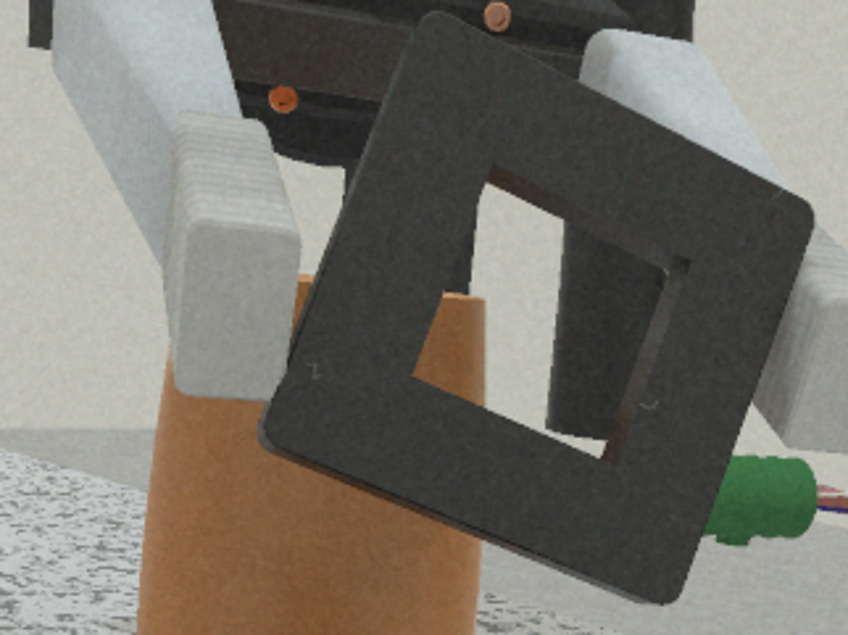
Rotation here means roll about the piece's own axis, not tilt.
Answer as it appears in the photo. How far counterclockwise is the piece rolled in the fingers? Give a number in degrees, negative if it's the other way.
-18
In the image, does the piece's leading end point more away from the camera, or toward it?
Toward
